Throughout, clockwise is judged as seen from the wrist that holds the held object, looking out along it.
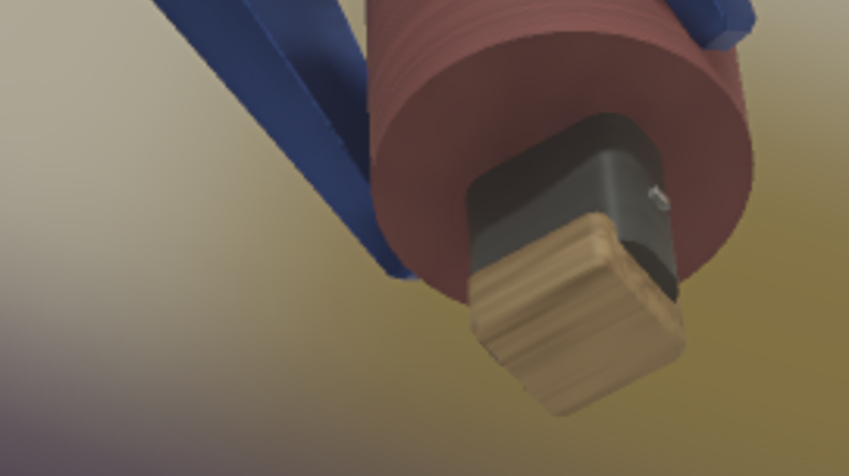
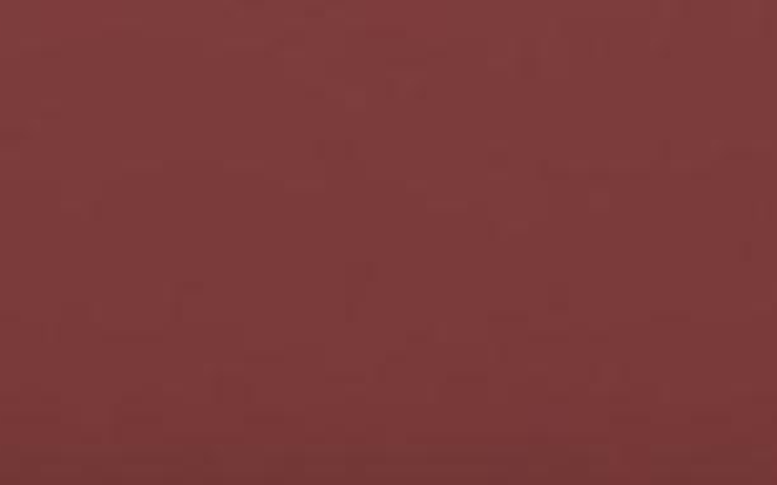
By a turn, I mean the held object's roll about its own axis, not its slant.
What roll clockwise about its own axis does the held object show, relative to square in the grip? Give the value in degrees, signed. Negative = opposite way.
-11.1
